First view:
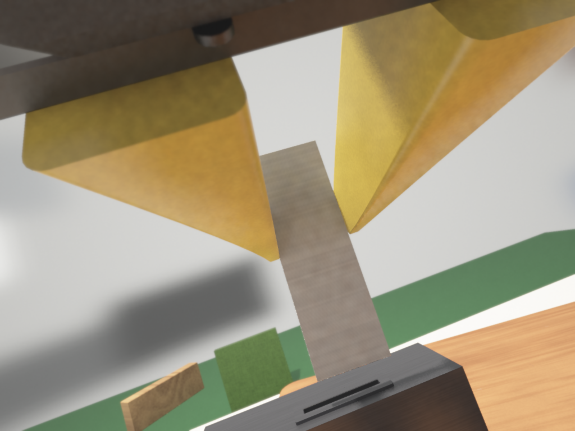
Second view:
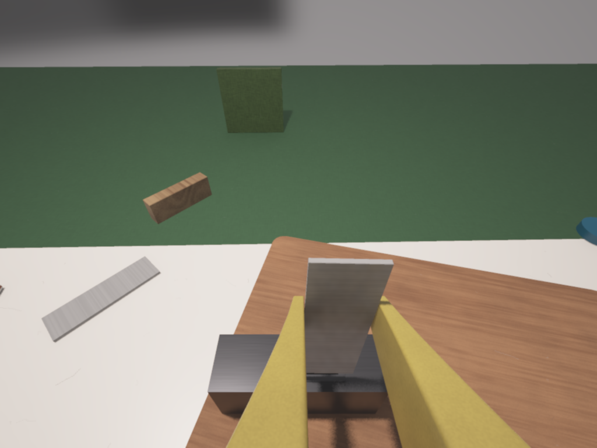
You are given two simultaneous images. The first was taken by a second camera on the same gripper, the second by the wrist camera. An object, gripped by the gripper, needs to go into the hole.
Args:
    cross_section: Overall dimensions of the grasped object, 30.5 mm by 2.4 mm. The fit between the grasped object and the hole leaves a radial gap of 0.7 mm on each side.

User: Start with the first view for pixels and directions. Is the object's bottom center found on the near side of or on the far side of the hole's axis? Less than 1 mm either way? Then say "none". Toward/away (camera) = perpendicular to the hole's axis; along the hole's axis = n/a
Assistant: Near side

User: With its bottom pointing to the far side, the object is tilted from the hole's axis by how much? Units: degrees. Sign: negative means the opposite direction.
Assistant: -3

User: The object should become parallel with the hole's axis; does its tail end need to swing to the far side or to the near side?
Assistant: Near side
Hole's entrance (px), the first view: (341, 395)
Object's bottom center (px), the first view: (354, 367)
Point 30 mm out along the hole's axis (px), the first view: (315, 320)
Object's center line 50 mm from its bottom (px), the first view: (313, 245)
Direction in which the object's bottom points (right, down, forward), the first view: [0.30, 0.94, -0.18]
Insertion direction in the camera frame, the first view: [0.33, 0.94, -0.13]
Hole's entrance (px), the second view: (311, 370)
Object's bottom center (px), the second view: (326, 371)
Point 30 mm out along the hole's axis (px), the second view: (313, 349)
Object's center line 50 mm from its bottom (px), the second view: (336, 325)
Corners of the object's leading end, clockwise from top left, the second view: (299, 368), (352, 369), (352, 373), (299, 373)
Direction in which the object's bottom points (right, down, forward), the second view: [-0.03, 0.76, 0.65]
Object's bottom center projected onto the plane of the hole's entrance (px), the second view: (325, 377)
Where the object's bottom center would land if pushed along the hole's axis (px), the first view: (362, 392)

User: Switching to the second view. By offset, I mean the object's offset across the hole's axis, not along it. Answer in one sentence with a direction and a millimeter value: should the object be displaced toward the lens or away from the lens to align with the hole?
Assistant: It should be displaced 2.0 mm away from the lens.

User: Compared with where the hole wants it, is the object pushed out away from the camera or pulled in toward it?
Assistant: Pulled in
